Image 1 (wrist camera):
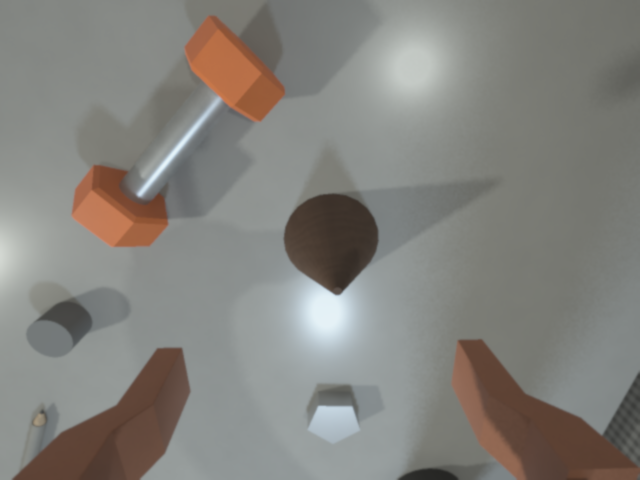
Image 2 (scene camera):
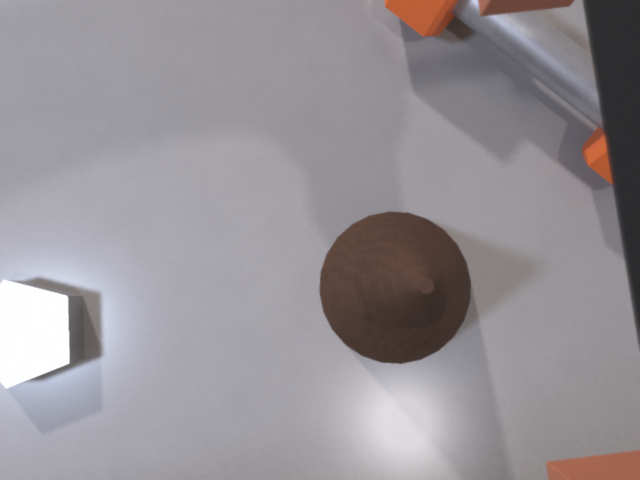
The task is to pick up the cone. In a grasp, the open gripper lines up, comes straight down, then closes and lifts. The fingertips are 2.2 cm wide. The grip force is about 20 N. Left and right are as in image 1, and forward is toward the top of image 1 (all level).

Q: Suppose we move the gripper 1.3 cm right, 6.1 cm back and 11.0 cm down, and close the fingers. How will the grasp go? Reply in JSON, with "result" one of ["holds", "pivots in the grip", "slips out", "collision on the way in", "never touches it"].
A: {"result": "never touches it"}

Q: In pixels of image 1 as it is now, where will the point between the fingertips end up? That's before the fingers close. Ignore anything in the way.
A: (336, 329)

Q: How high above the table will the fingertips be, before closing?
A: 6.8 cm
